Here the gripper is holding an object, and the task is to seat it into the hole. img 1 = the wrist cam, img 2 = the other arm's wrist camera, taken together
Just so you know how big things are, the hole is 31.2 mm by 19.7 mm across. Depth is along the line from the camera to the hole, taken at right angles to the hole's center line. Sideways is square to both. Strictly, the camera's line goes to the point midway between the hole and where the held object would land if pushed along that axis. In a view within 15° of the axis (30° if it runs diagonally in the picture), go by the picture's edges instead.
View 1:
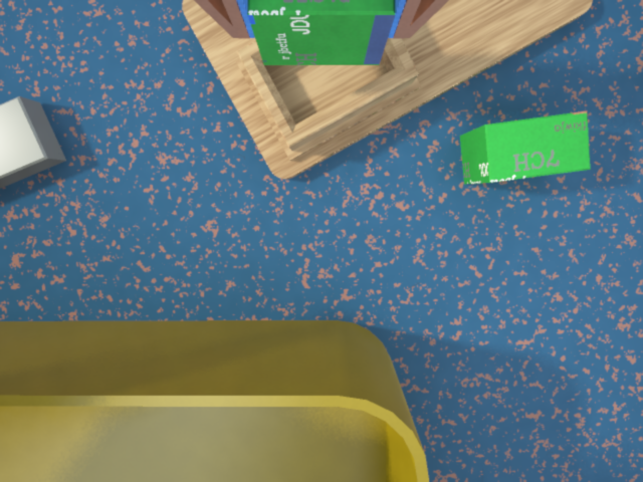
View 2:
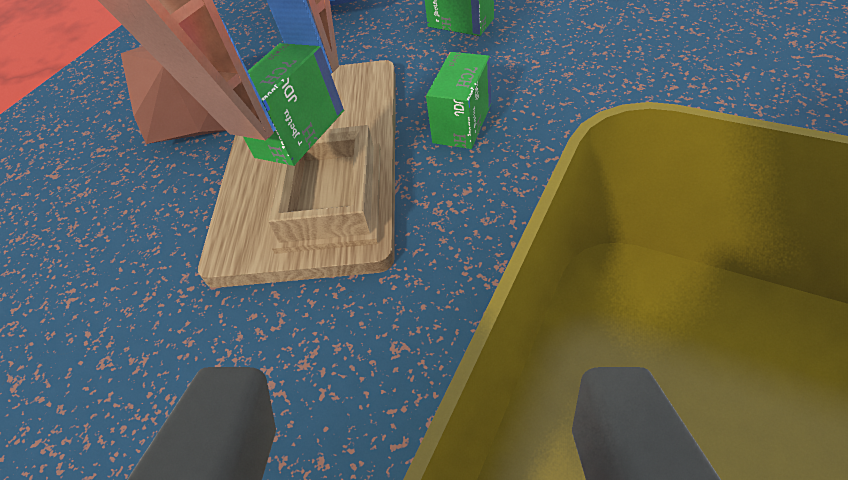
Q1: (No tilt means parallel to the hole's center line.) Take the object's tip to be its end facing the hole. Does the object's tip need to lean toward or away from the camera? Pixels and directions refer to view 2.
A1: It needs to lean away from the camera.
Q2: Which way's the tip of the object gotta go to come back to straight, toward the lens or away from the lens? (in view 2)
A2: Away
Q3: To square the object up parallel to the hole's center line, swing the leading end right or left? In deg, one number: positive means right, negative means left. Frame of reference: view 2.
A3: -3.6
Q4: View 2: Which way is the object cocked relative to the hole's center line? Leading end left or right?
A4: right
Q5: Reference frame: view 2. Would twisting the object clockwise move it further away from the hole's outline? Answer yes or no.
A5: Yes
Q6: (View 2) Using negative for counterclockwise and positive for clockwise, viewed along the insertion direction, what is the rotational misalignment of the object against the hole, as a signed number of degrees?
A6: +28.6°
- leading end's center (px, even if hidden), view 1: [321, 33]
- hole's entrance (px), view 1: [327, 62]
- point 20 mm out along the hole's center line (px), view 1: [326, 34]
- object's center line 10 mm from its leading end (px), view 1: [321, 9]
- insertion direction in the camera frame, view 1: [0.02, -0.12, 0.99]
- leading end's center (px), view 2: [300, 134]
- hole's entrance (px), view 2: [321, 169]
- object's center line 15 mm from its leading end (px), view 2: [281, 92]
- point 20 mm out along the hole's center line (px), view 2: [304, 120]
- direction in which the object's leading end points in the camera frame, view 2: [0.21, 0.68, 0.71]
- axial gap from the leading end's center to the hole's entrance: 15.0 mm
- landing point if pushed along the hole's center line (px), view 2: [313, 170]
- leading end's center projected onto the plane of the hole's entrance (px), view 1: [322, 54]
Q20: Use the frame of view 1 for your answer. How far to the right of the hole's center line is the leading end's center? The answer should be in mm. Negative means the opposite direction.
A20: -1.3
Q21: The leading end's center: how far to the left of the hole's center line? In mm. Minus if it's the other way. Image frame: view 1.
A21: 1.3
